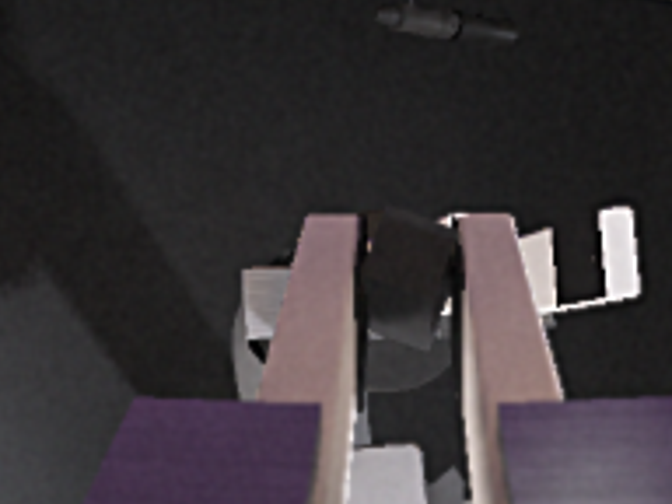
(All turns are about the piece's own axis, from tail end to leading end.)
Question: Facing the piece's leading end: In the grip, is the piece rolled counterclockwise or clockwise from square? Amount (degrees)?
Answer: counterclockwise, 20°

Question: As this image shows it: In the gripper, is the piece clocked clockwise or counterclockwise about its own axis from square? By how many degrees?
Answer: clockwise, 20°

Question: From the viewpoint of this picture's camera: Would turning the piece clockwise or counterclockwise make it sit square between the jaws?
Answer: counterclockwise

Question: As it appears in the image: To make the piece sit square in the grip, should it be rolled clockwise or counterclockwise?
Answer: counterclockwise
